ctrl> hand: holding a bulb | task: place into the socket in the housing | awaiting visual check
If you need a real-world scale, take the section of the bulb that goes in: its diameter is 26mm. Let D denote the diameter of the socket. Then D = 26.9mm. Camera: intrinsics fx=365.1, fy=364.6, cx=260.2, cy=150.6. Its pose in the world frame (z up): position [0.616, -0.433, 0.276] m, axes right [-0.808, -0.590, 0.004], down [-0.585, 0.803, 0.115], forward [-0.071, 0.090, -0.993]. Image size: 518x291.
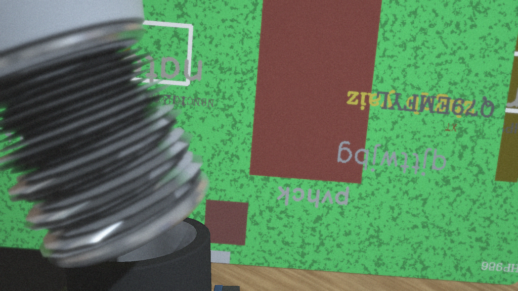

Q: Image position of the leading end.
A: [135, 216]
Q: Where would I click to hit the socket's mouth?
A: [141, 236]
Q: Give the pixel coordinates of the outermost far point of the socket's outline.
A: [139, 218]
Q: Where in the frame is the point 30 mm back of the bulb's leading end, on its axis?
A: [35, 21]
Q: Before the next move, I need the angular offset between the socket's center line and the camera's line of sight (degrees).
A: 68.7°
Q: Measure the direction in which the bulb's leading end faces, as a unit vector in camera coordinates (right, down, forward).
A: [0.33, 0.90, 0.29]
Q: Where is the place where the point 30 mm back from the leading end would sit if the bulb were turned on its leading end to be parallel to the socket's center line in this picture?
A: [123, 12]
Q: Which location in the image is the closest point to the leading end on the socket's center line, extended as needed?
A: [137, 172]
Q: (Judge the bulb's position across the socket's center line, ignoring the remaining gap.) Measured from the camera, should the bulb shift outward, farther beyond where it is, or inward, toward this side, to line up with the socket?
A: Outward
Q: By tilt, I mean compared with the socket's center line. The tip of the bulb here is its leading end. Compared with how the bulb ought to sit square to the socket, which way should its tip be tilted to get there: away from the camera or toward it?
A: Toward it
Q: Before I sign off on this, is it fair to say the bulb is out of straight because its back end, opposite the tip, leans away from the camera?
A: No
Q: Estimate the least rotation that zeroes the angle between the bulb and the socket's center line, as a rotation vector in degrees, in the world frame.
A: [7, 4, -19]
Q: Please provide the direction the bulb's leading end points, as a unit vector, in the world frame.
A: [-0.81, 0.55, -0.19]
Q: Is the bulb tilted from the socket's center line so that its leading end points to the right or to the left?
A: right
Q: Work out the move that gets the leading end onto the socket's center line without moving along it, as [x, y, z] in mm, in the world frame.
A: [8.9, 4.7, -31.2]
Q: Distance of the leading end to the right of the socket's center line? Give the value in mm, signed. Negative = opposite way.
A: -0.8
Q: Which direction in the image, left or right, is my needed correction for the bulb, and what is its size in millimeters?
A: Right, 0.8 mm
